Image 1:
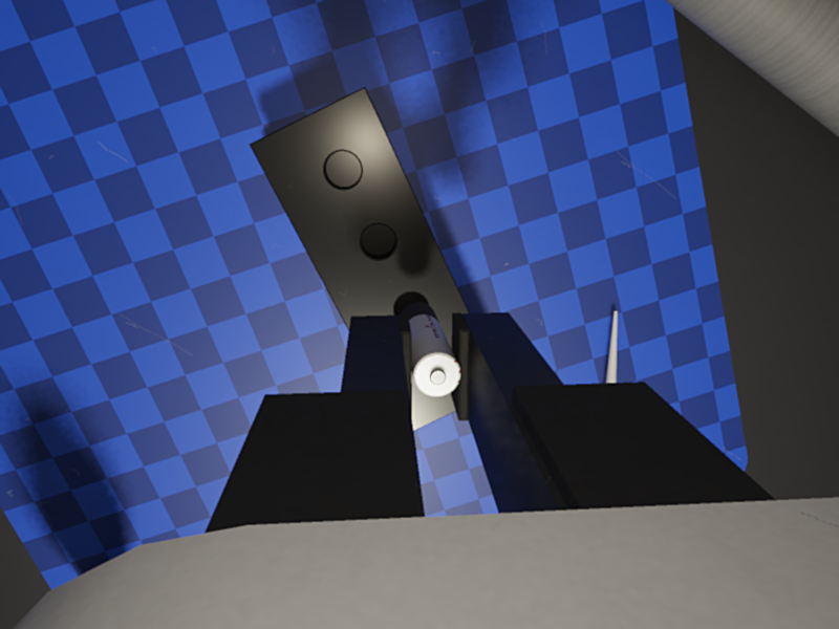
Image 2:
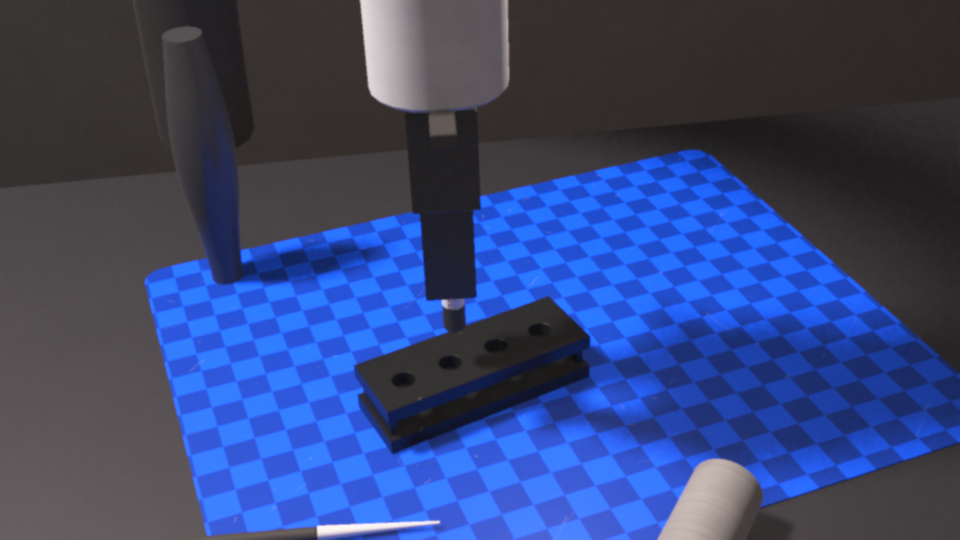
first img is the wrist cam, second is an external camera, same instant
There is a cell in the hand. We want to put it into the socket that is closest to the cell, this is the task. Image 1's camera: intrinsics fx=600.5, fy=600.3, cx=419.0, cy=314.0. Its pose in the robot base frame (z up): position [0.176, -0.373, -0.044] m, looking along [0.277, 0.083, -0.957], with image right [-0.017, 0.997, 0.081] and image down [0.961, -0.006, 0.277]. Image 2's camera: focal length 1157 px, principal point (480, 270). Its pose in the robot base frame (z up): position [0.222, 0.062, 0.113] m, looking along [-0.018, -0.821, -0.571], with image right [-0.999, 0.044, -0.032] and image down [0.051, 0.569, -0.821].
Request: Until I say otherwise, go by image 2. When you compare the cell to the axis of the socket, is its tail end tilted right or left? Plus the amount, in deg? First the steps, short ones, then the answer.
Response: Tip at (454, 325)
10 mm back along its center line: (453, 308)
If it were straight, that would be at (453, 308)
The difference has a component of 0.0 px right
At about 2.21 px/mm, that's 0.0 / 2.21 = 0.0 mm
Its tail end leans asin(0.0 / 10) = 0° that way
Final answer: 0°
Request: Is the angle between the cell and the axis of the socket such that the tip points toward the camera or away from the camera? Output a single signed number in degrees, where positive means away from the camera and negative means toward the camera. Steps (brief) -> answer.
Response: Tip at (454, 325)
10 mm back along its center line: (453, 308)
If it were straight, that would be at (453, 308)
The difference has a component of 0.2 px toward the camera
At about 1.32 px/mm, that's 0.2 / 1.32 = 0.2 mm
Its tail end leans asin(0.2 / 10) = 1° that way, so its tip points away from the camera
Final answer: 1
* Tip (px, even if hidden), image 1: (418, 319)
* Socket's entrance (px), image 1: (411, 309)
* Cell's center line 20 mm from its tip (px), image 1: (425, 341)
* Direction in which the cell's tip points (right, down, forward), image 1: [-0.10, -0.28, 0.96]
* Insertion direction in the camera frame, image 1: [-0.08, -0.28, 0.96]
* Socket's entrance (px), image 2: (450, 362)
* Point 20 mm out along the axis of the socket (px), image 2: (448, 328)
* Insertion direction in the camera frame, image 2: [0.03, 0.82, 0.57]
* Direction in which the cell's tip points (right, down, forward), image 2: [0.03, 0.81, 0.59]
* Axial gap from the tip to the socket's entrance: 21.5 mm
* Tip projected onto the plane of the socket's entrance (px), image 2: (456, 362)
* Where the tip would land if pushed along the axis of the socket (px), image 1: (412, 300)
